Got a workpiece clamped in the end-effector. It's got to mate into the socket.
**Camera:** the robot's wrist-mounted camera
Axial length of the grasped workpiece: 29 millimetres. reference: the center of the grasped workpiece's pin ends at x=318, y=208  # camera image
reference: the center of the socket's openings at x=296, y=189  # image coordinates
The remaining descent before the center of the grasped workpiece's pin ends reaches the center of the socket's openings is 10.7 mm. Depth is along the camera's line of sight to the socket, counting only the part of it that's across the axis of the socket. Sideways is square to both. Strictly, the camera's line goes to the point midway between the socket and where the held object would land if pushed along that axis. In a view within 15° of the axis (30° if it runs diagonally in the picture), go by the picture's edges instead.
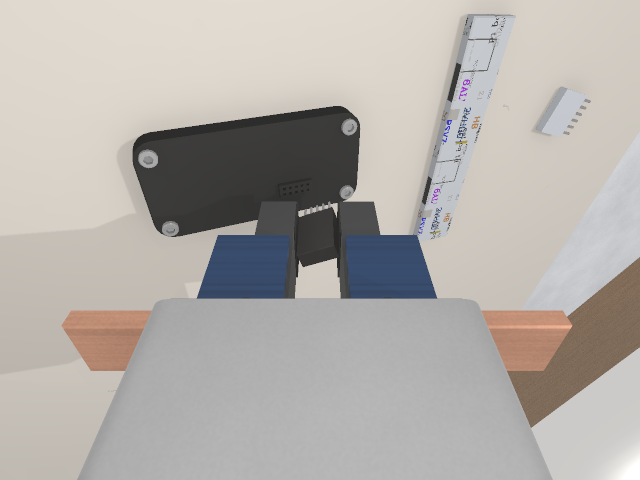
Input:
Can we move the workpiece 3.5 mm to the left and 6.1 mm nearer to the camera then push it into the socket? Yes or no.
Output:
No. Swing the workpiece's back end 18 deg to the right and 9 deg further from the camera, pivoting on its tip. Roll it 20 deg clockwise, as seen from its back end. Then make that move, and push it straight in.
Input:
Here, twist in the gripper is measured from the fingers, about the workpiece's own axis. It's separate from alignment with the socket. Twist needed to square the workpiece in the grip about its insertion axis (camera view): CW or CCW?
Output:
CW
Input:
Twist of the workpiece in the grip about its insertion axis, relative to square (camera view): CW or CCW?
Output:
CCW
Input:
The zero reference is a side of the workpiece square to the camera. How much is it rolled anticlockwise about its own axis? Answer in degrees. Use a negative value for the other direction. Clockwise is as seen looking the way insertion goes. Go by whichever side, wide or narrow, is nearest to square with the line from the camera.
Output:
21
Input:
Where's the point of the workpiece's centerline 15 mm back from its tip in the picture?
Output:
x=318, y=231
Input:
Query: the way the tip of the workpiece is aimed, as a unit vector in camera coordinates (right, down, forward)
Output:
[0.00, -0.63, 0.78]
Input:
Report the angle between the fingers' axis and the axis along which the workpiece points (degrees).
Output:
0
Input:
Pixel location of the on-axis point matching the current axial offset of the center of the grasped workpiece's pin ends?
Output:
x=304, y=203
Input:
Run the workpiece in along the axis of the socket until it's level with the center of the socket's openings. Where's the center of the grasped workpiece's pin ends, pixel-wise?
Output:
x=309, y=195
